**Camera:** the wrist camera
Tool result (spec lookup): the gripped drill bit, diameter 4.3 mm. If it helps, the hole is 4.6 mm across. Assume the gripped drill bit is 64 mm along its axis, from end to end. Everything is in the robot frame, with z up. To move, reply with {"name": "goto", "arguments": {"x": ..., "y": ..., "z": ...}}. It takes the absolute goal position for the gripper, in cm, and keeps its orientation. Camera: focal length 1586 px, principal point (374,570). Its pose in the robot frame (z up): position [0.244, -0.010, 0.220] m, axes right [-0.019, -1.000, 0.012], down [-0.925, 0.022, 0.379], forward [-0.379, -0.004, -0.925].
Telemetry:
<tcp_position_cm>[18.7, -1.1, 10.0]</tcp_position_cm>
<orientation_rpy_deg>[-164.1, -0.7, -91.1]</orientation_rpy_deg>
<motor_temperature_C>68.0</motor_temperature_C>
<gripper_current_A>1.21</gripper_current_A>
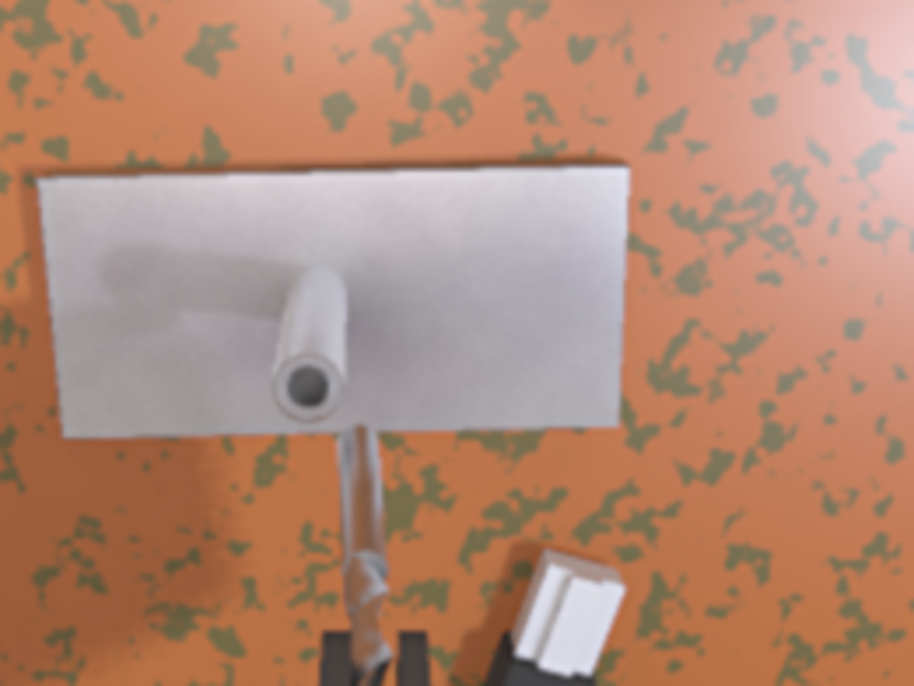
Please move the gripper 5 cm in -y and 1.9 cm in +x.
{"name": "goto", "arguments": {"x": 20.6, "y": -6.1, "z": 10.0}}
